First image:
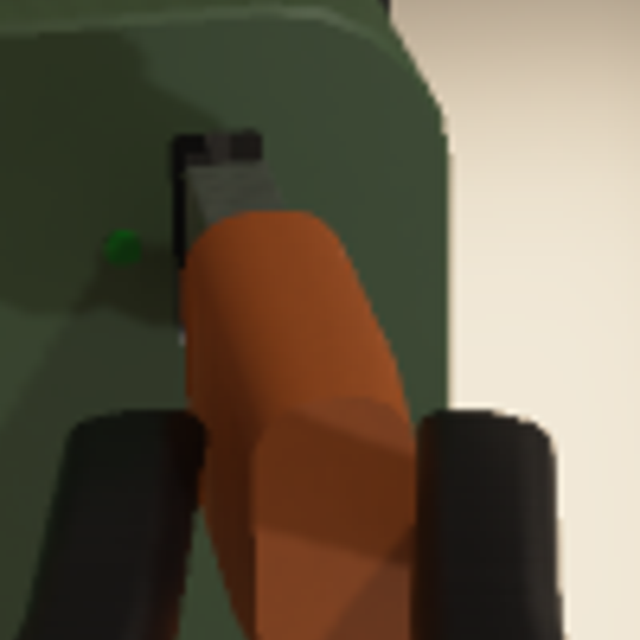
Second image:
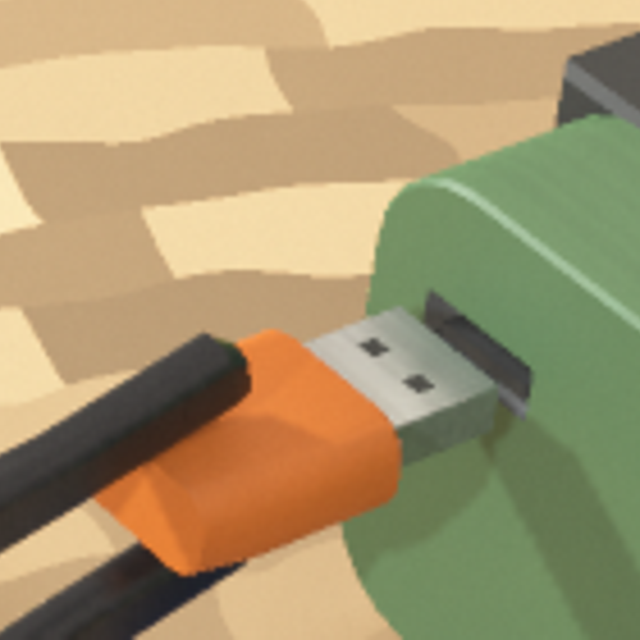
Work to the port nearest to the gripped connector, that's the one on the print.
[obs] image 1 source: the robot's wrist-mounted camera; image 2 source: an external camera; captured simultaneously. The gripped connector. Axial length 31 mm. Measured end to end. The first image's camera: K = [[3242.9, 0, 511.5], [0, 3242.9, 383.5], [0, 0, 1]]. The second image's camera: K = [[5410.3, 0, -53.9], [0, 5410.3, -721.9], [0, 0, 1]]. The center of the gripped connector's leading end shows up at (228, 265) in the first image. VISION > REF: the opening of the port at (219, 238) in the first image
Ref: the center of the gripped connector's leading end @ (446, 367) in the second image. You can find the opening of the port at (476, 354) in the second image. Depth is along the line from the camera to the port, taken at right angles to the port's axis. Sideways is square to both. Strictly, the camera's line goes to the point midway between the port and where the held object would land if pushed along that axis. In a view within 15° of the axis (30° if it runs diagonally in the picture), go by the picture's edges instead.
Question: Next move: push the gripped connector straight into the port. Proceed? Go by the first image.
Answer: Yes. It's lined up and straight, so push it straight in.
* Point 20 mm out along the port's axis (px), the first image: (281, 402)
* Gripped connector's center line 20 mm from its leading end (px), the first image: (293, 436)
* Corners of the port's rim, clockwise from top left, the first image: (169, 136), (261, 128), (267, 336), (178, 345)
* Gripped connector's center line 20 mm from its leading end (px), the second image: (251, 445)
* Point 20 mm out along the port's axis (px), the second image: (282, 431)
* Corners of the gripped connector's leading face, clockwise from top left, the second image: (400, 303), (501, 385), (493, 432), (392, 350)
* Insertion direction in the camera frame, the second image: [0.80, -0.18, 0.58]
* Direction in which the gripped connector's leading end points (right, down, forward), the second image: [0.80, -0.18, 0.58]
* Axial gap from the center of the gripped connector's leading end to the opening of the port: 3.3 mm
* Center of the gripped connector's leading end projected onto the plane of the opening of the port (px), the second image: (477, 355)
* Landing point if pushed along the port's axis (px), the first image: (219, 240)
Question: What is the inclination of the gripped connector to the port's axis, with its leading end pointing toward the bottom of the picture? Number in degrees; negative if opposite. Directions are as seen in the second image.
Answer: 0
